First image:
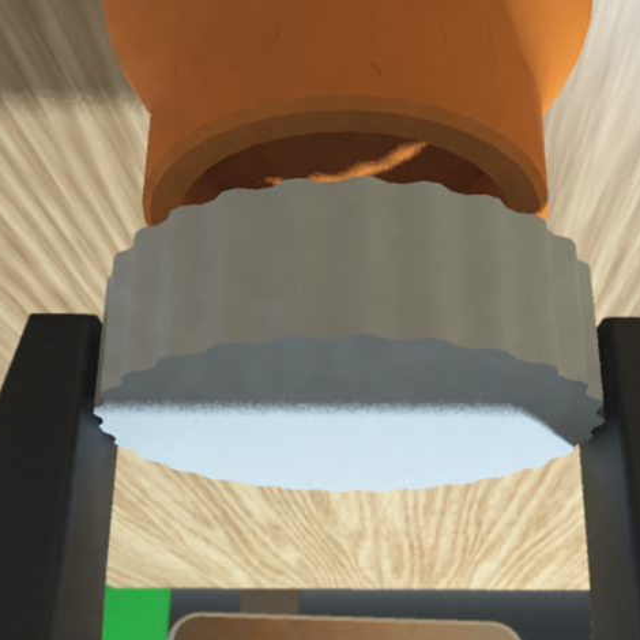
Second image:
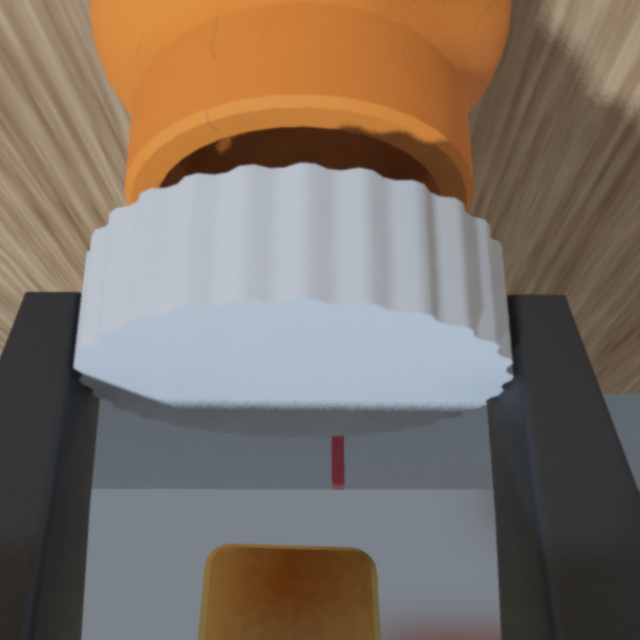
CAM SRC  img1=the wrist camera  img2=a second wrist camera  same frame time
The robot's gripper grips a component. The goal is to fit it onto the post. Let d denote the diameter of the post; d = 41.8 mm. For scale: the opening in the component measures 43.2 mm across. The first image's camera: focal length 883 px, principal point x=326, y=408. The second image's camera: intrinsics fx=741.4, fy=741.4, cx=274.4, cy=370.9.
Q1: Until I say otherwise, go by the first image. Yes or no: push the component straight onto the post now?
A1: Yes. It's lined up and straight, so push it straight on.
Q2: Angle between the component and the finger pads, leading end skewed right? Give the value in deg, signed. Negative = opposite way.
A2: 0
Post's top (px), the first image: x=344, y=233
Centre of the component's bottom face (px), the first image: x=348, y=310
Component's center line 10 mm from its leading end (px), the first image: x=347, y=403
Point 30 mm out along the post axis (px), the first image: x=341, y=514
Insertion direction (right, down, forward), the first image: [0.02, -0.95, 0.32]
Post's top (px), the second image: x=297, y=215
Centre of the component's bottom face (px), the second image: x=293, y=282
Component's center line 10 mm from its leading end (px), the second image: x=292, y=361
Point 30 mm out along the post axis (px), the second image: x=296, y=456
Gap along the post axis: 0.0090 m
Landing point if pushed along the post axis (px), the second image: x=293, y=215
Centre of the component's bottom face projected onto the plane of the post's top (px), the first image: x=348, y=232
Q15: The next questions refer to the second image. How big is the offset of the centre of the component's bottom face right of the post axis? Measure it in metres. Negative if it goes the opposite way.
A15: -0.0005
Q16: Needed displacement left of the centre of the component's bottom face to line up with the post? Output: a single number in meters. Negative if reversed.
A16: -0.0005
